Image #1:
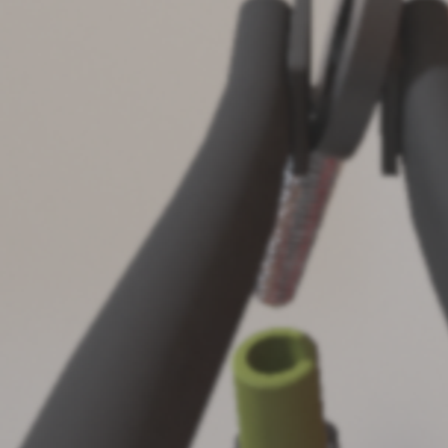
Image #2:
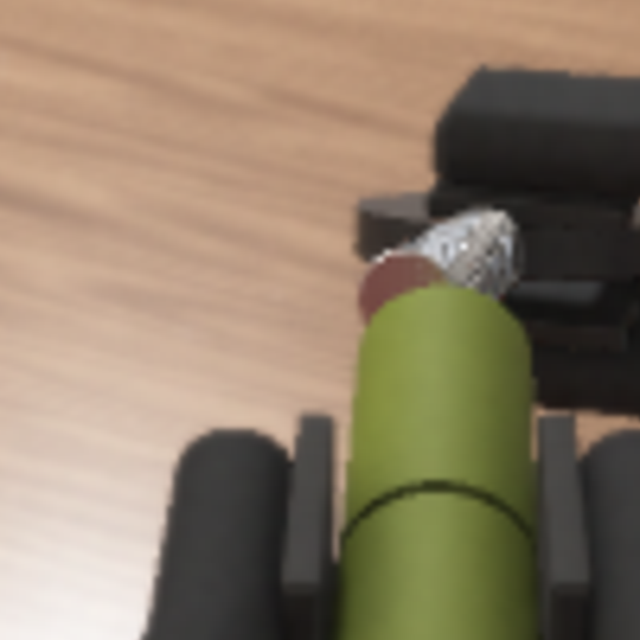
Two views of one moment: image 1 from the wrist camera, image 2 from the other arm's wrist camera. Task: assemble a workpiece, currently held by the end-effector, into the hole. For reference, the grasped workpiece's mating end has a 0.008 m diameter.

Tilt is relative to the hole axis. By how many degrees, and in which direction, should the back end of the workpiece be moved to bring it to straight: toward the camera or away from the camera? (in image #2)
21°, toward the camera
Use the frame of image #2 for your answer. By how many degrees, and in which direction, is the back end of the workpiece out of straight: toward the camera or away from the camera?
21°, away from the camera
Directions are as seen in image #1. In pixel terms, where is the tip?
[270, 286]
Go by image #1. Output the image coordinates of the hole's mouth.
[275, 354]
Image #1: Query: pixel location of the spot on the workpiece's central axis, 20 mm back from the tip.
[307, 181]
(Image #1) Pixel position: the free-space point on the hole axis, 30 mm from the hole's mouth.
[256, 160]
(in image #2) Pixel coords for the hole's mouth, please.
[444, 359]
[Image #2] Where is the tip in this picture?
[405, 300]
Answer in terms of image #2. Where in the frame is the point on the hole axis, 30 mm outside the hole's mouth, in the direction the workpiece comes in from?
[449, 175]
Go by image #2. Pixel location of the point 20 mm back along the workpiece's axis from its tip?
[460, 266]
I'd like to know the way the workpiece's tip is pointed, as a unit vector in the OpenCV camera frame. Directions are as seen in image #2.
[-0.22, 0.02, -0.98]
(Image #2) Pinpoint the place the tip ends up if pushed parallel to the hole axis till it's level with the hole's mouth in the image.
[402, 358]
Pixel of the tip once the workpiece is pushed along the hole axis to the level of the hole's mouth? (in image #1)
[276, 339]
